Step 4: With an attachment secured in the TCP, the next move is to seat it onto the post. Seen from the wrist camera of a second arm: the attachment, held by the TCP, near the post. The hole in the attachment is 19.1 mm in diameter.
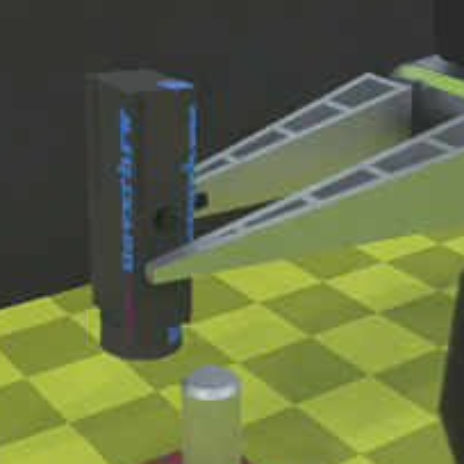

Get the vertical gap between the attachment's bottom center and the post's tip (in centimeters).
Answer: 0.20 cm
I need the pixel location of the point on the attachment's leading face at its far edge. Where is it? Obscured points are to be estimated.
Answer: (141, 325)
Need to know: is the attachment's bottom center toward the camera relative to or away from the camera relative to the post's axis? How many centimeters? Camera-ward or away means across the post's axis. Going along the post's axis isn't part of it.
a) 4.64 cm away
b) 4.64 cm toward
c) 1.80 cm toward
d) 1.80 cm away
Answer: d
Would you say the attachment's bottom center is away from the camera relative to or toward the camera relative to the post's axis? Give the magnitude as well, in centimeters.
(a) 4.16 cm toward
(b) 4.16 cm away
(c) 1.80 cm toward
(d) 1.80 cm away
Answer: d
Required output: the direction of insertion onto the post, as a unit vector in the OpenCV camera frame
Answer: [0.01, 0.84, 0.55]
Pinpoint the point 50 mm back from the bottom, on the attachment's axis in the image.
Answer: (140, 179)
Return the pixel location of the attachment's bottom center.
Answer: (141, 342)
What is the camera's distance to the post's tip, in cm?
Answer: 27.4 cm
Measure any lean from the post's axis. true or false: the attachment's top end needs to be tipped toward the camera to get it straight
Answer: true
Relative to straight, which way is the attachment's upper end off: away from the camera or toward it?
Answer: Its upper end is off away from the camera.
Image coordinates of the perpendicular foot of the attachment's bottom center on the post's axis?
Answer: (210, 371)
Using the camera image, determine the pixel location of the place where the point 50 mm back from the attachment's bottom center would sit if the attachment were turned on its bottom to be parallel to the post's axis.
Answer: (131, 183)
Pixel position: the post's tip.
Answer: (210, 377)
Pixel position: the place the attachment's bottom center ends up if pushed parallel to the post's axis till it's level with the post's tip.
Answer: (141, 348)
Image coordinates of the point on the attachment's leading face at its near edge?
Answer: (140, 361)
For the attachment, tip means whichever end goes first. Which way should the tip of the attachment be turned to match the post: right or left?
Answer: Right
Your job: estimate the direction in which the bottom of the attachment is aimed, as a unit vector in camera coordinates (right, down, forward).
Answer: [-0.03, 0.87, 0.49]
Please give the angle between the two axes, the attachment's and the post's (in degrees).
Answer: 4.4°
